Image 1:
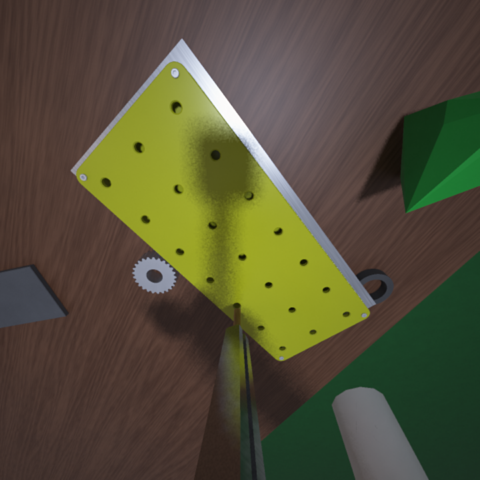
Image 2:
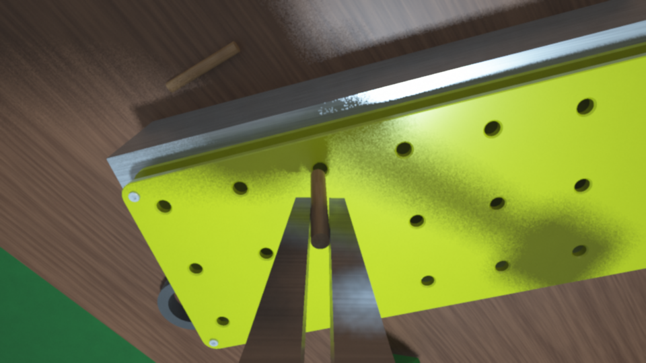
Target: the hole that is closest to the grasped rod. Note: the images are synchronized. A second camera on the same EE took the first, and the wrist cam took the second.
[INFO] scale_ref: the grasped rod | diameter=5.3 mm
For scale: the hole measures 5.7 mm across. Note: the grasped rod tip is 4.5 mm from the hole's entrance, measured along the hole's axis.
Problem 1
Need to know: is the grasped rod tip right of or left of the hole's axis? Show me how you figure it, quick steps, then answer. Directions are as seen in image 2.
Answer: Leading end at (317, 175), hole at (320, 170)
Gap along the axis ≈ 4.5 mm
Pushed straight in, it lands at (318, 170)
Its miss has a component of 2.0 px left
Scale that way ≈ 2.71 px/mm
Offset = 2.0 / 2.71 = 0.7 mm
Final answer: left
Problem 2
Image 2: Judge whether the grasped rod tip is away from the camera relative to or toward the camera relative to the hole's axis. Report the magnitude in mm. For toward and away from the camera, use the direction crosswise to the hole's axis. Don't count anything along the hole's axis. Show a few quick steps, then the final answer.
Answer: Image 2: leading end at (317, 175), hole at (320, 170)
Image 1: leading end at (237, 310), hole at (237, 306)
Let g be the gap along the axis, d the offset away from image 2's camera, and s the offset to the right in image 2
s ≈ -0.7 mm
In image 2 it looks 2.0 mm out along the axis: 0.42 g + 0.91 d + 0.01 s = 2.0
In image 1 it looks 3.4 mm out along the axis: 0.67 g - 0.32 d - 0.67 s = 3.4
Solving: g = 4.4 mm, d = 0.2 mm
Final answer: away, 0.2 mm
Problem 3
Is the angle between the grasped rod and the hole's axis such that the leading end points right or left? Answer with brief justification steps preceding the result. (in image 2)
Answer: Leading end at (317, 175)
30 mm back along its center line: (319, 222)
If it were straight, that would be at (316, 220)
The difference has a component of 3.1 px right
At about 3.43 px/mm, that's 3.1 / 3.43 = 0.9 mm
Its tail end leans asin(0.9 / 30) = 2° that way, so its leading end points left
Final answer: left
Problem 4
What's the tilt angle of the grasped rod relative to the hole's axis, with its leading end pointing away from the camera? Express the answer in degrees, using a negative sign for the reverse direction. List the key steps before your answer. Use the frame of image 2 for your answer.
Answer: If it were straight, the grasped rod would be seen about 26° from end-on
It's seen about 27° from end-on
Its tail end leans 27 - 26 = 1° away from the camera, so its leading end points toward the camera
Final answer: -1
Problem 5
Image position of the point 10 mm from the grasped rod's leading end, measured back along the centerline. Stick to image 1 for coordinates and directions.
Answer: (237, 319)
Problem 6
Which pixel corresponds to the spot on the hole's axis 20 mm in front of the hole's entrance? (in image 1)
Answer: (236, 325)
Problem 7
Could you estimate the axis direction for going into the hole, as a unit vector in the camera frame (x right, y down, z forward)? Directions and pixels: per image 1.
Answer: [0.01, -0.43, 0.90]
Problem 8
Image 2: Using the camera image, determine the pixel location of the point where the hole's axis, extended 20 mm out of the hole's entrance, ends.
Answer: (319, 196)
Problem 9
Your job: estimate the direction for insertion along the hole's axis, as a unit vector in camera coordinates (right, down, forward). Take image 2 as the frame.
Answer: [0.00, -0.45, 0.89]
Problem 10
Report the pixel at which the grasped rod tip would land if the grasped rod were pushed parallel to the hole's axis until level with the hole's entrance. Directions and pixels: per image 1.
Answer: (237, 306)
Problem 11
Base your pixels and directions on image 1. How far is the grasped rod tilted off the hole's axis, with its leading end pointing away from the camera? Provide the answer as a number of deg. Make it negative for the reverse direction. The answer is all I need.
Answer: +2
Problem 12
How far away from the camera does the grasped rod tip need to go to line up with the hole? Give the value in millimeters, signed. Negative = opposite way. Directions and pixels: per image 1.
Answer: -0.6
